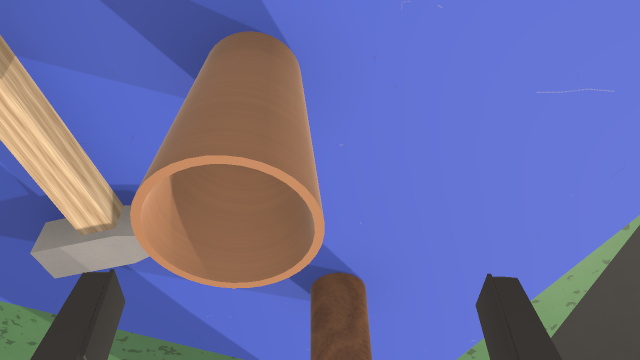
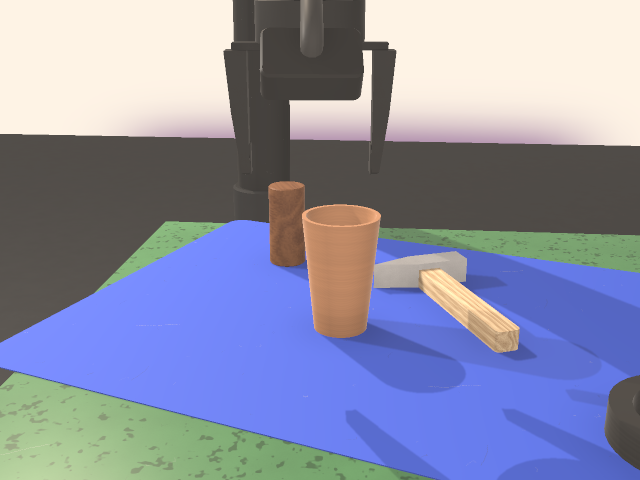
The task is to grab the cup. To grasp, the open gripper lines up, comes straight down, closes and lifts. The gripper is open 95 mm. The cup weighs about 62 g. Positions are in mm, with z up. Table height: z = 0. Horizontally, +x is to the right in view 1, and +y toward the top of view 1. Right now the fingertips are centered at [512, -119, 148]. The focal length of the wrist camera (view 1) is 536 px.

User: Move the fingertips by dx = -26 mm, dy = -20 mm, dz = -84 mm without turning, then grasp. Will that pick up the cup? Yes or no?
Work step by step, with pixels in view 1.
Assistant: Open fingertips: [123, 148] and [359, 152]
Their height above the table: 65 mm
Way in: clear.
The fingers overlap it by 40 mm from their tips.
Width at the pads: 65 mm
Once gripped, the pads press on it head-on.
Weight: about 62 g
Center of mass: [243, 137], 4 mm horizontally from the middle of where it's gripped
The pads can hold that.
Answer: Yes
